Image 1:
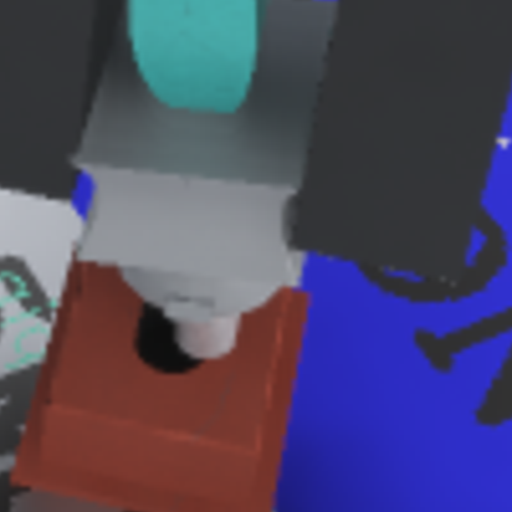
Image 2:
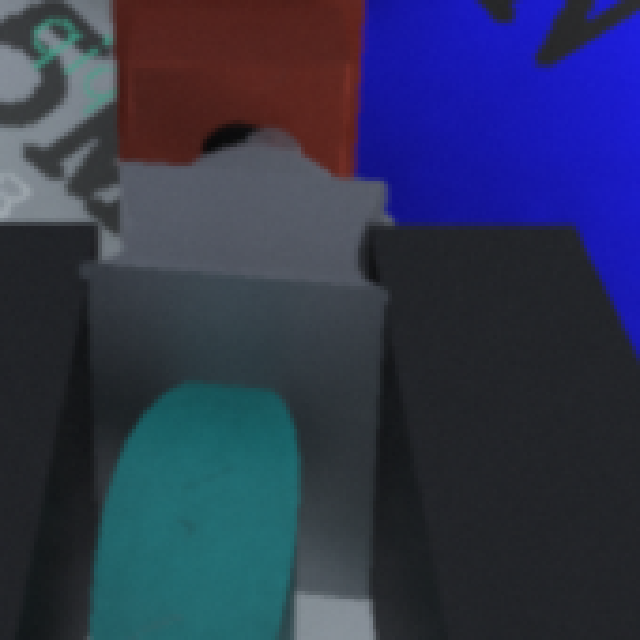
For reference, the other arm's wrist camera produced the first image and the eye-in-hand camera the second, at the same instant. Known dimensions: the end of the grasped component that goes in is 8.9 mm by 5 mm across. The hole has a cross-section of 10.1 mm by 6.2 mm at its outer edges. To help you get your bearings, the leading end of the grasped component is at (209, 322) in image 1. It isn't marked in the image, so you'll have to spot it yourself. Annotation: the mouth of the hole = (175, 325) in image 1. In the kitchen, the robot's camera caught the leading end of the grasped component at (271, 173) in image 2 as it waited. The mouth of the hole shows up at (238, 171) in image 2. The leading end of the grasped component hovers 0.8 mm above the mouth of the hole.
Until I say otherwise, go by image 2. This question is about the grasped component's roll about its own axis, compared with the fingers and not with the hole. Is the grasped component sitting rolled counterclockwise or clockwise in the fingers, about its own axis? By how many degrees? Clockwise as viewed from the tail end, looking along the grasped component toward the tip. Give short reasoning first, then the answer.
Across its tip, its midline runs from (243, 171) to (300, 175)
Square in the fingers, that would run from (243, 171) to (300, 175)
So it's rolled about 0°
Answer: 0°

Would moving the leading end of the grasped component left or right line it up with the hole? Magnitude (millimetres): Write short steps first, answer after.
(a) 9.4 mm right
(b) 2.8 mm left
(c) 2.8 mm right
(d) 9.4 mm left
Tip at (271, 173), hole at (238, 171)
Gap along the axis ≈ 0.8 mm
Pushed straight in, it lands at (271, 167)
Its miss has a component of 33.5 px right
Scale that way ≈ 12.05 px/mm
Offset = 33.5 / 12.05 = 2.8 mm
Answer: b

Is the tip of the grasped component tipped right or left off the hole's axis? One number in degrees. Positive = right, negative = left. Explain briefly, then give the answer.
Tip at (271, 173)
30 mm back along its center line: (222, 487)
If it were straight, that would be at (288, 539)
The difference has a component of 65.2 px left
At about 17.73 px/mm, that's 65.2 / 17.73 = 3.7 mm
Its tail end leans asin(3.7 / 30) = 7° that way, so its tip points right
Answer: +7

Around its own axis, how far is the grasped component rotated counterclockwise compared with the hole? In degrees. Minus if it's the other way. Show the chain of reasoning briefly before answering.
Across its tip, its midline runs from (243, 171) to (300, 175)
Matched to the hole, that would run from (243, 171) to (300, 175)
So it's rolled about 0°
Answer: 0

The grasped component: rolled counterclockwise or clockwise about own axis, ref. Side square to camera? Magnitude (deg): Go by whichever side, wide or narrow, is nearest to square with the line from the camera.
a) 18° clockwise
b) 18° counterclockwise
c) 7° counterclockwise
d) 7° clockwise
c

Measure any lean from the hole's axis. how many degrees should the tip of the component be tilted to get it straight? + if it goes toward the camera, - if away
+7°

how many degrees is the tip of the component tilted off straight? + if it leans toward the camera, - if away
-7°
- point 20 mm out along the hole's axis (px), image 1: (198, 174)
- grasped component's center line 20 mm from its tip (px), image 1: (208, 143)
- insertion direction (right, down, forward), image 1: [-0.01, 0.69, 0.72]
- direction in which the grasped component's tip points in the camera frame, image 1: [0.08, 0.79, 0.60]
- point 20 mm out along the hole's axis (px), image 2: (239, 380)
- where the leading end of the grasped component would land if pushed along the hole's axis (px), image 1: (208, 327)
